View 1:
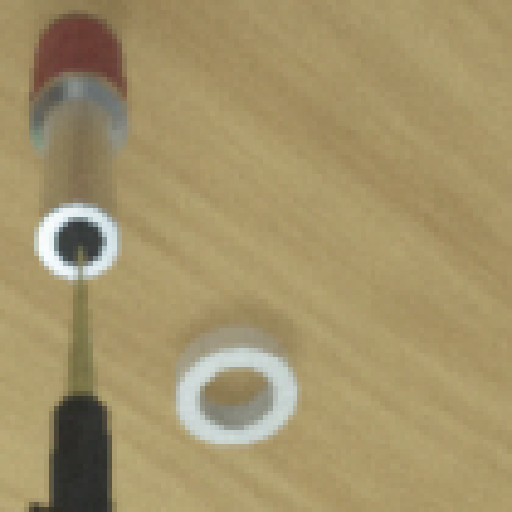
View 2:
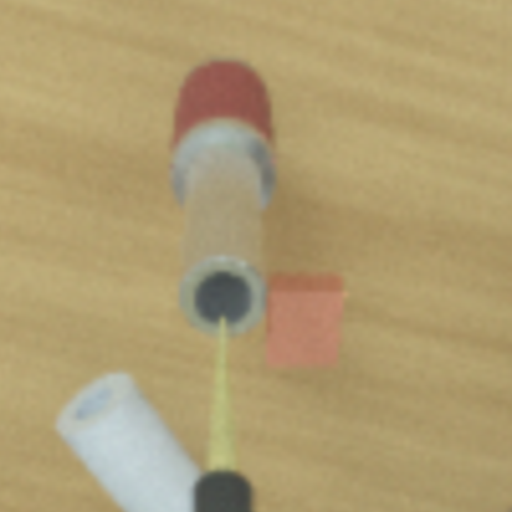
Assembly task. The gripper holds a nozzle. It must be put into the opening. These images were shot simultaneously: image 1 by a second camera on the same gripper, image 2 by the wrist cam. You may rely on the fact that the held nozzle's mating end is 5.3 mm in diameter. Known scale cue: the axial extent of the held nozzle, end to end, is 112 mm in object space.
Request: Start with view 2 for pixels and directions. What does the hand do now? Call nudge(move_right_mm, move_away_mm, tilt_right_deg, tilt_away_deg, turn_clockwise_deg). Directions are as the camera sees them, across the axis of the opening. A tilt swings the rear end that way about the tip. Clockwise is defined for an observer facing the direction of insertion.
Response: nudge(0.1, -1.0, 0, 0, 0)
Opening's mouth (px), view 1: [78, 242]
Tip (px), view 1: [80, 251]
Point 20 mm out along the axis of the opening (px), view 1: [78, 295]
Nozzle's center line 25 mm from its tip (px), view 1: [80, 321]
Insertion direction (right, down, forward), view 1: [0.00, -0.64, 0.77]
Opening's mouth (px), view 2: [223, 299]
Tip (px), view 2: [222, 318]
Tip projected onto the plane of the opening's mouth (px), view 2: [222, 304]
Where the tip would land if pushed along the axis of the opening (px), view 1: [80, 238]
